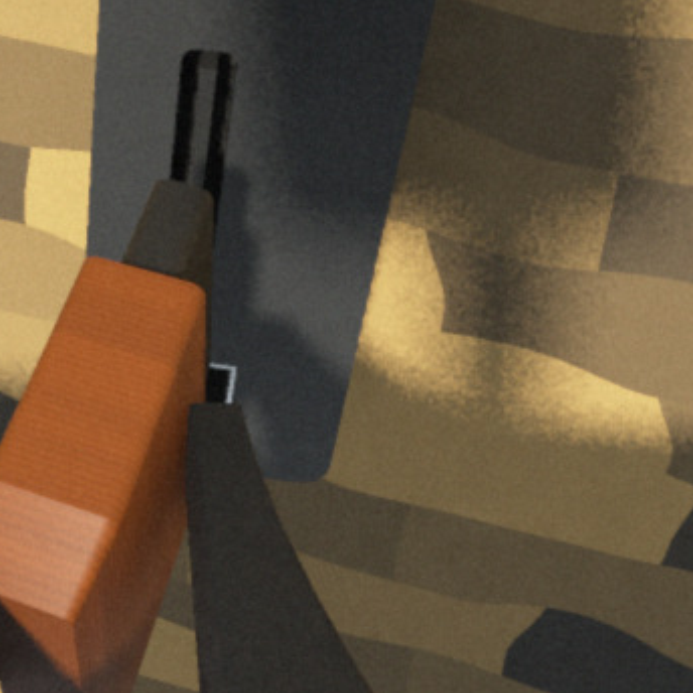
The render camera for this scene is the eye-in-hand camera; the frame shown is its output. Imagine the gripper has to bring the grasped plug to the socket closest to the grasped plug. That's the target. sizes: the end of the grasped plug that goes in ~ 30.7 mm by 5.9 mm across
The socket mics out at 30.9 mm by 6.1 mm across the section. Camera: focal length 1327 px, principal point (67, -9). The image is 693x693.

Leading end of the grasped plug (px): (184, 279)
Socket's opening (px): (198, 159)
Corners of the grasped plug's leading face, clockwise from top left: (154, 173), (214, 188), (211, 372), (159, 357)
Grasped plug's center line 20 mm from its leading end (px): (119, 450)
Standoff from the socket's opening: 19 mm
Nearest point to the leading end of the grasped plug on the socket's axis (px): (184, 279)
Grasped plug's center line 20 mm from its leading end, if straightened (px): (166, 442)
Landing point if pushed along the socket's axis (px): (198, 159)

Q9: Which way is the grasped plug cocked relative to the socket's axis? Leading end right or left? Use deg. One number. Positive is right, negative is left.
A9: 12

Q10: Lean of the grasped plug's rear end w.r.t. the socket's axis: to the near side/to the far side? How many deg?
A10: 9° to the far side

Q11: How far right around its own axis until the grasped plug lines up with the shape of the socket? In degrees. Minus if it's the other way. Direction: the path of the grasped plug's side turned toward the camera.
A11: 3

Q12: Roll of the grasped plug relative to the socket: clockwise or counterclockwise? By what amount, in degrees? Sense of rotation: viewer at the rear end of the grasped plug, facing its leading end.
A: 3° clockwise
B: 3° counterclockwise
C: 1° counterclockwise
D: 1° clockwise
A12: B

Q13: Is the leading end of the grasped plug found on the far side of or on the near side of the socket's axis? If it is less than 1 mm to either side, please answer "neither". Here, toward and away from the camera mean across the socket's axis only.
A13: neither
